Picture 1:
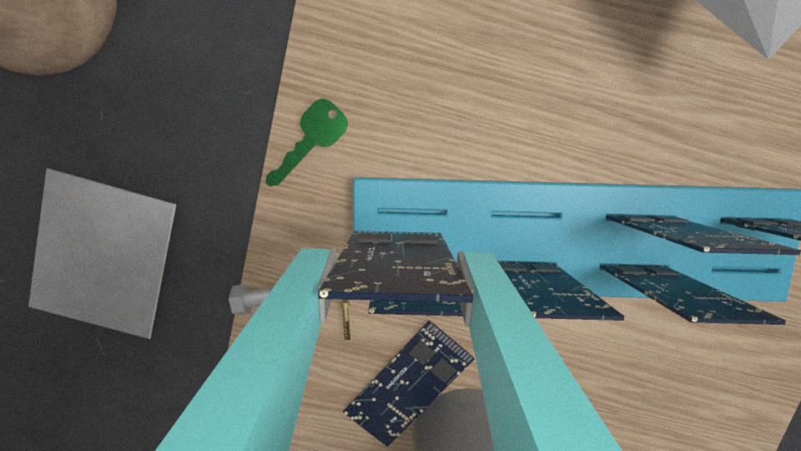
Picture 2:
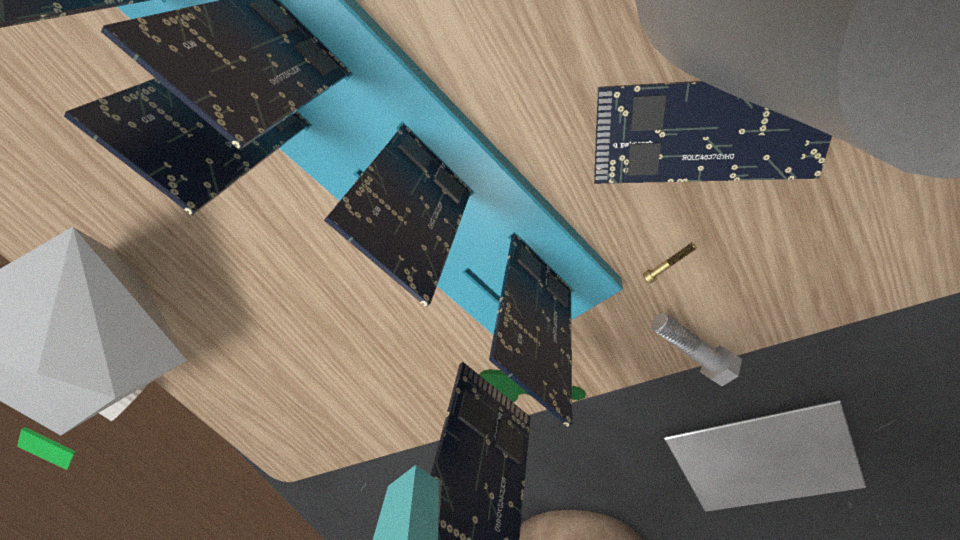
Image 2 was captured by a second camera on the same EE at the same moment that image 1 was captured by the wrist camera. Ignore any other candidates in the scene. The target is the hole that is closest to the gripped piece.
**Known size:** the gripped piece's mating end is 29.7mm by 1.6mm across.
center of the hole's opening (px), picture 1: [412, 212]
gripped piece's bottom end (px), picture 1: [397, 233]
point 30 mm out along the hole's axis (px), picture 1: [414, 224]
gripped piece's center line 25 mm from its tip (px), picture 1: [396, 250]
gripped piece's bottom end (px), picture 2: [496, 390]
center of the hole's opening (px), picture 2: [495, 296]
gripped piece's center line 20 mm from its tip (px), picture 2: [486, 446]
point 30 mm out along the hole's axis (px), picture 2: [484, 353]
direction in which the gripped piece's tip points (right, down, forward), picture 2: [0.16, -0.57, 0.80]
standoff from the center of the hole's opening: 41.6 mm
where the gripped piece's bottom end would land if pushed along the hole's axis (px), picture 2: [509, 306]
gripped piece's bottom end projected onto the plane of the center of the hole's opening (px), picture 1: [397, 214]

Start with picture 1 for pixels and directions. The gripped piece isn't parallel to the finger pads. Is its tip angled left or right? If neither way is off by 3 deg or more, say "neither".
neither

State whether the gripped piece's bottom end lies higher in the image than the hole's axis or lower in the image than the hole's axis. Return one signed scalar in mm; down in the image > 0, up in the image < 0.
1.0

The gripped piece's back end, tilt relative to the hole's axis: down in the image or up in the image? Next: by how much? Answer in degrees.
1 deg up

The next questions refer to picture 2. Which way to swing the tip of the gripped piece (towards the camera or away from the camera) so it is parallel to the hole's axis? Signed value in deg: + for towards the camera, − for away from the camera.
-1
